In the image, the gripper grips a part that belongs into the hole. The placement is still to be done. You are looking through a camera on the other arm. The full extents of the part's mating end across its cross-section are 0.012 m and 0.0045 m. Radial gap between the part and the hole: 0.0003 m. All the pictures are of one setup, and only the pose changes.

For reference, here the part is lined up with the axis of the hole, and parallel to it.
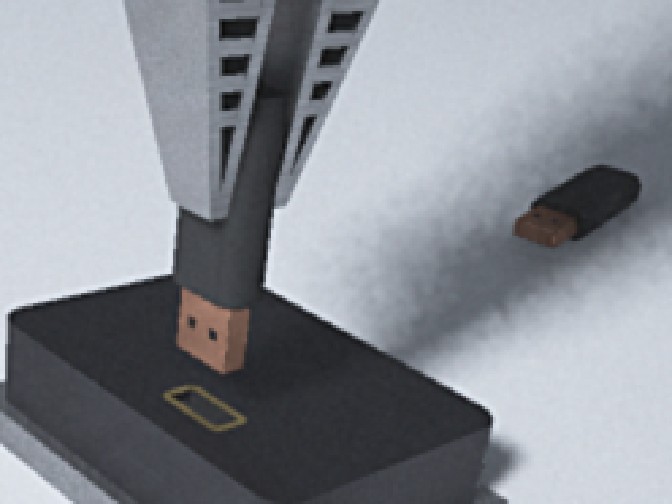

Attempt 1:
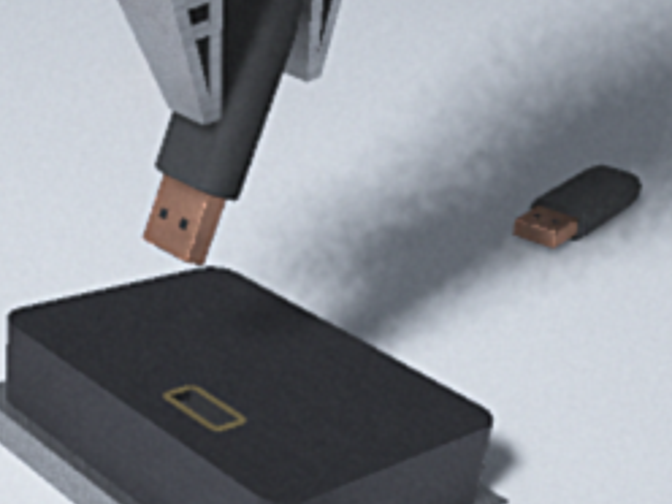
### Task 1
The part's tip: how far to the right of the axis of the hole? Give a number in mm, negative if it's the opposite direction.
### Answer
-7.8
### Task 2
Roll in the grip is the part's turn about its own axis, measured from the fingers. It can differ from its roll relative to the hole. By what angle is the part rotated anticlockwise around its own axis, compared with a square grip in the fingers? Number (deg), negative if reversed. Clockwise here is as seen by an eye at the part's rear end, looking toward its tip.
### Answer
2
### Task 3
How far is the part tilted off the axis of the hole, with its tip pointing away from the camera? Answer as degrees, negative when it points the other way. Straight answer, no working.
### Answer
-13
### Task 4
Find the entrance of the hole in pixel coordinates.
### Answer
[204, 407]
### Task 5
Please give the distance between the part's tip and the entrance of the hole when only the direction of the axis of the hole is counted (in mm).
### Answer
22.0 mm

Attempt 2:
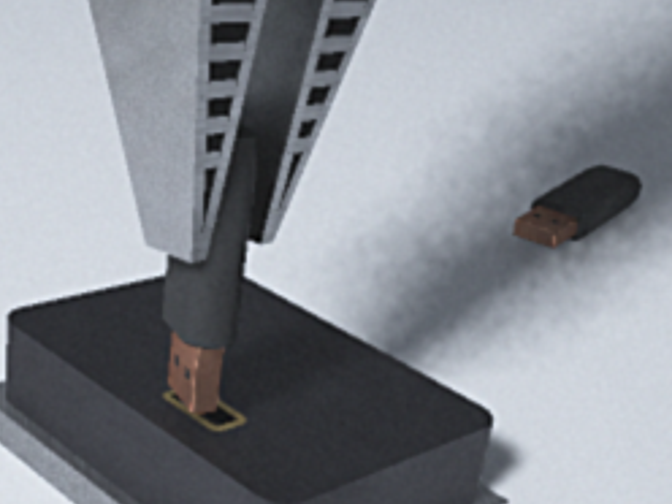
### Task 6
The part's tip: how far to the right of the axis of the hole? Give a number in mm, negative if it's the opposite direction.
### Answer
-2.2
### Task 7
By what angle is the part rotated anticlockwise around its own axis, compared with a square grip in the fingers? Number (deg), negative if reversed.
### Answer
-28
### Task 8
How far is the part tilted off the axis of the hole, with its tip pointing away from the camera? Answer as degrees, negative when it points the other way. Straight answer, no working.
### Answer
-4
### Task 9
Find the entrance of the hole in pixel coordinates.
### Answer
[204, 407]
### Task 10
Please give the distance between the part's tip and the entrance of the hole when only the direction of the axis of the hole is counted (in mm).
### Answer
2.8 mm

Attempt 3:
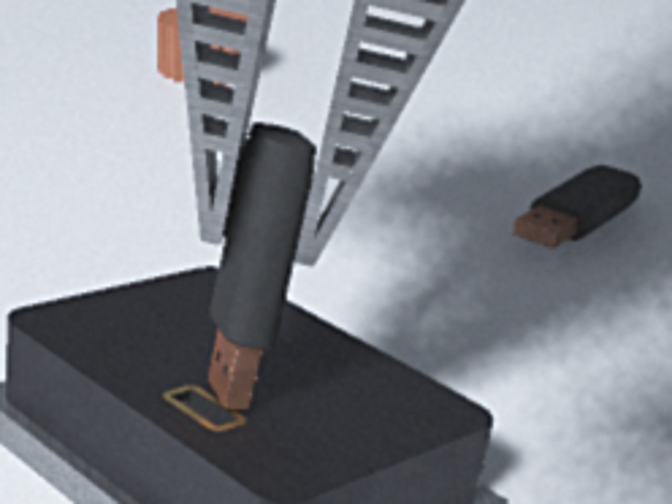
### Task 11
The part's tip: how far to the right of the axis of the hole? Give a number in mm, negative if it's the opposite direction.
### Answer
3.7
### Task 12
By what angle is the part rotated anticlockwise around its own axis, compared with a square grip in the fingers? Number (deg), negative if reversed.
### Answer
20
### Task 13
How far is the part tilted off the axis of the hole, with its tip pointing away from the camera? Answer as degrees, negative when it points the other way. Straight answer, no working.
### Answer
-5
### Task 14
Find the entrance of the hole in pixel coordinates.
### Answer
[204, 407]
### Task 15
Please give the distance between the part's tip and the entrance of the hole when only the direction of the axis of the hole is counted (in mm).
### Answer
0.7 mm

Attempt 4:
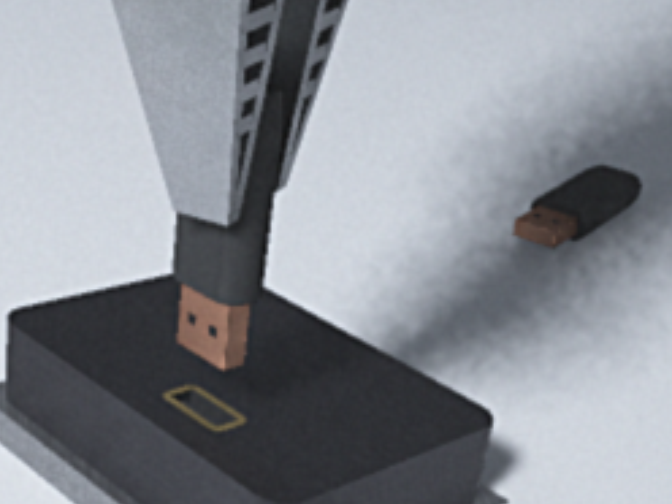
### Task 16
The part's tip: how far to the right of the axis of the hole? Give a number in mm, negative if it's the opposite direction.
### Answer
0.0
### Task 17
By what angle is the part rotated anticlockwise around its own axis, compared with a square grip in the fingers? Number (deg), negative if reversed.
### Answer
-20
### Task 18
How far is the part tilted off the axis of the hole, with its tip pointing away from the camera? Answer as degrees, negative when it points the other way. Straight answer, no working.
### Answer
0
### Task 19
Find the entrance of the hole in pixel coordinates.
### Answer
[204, 407]
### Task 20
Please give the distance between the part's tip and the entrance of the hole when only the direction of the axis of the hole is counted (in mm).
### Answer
10.1 mm

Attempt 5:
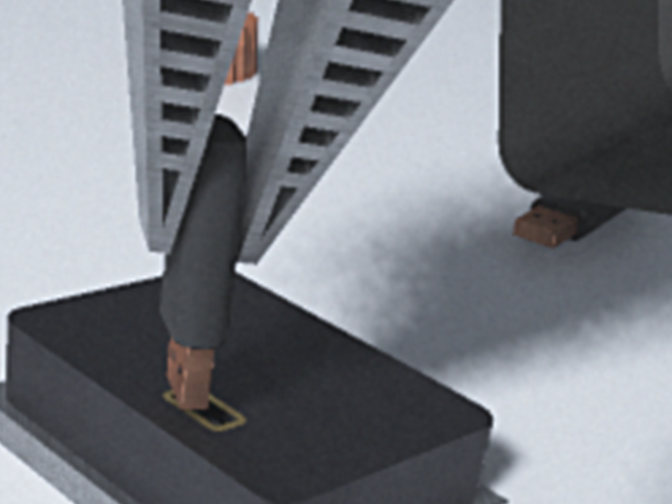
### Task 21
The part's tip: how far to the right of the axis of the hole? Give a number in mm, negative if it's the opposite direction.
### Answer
-3.1
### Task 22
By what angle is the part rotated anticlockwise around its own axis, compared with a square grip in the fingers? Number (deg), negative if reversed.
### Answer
-1
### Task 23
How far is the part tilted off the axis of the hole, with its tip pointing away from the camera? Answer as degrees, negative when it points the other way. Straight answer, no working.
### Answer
0
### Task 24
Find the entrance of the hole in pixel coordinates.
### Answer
[204, 407]
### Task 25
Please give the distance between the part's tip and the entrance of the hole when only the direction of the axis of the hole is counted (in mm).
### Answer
2.9 mm

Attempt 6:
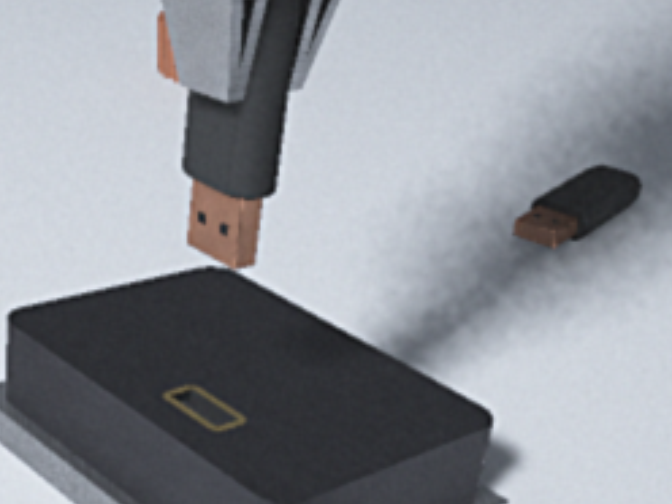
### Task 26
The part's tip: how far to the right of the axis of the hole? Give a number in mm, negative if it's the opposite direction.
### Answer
0.0
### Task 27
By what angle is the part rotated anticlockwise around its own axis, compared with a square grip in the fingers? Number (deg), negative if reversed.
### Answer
-7
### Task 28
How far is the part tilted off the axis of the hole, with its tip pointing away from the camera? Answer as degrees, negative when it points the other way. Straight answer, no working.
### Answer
0
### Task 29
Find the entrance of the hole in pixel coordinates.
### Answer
[204, 407]
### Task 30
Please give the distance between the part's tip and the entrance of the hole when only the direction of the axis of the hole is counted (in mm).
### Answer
27.5 mm
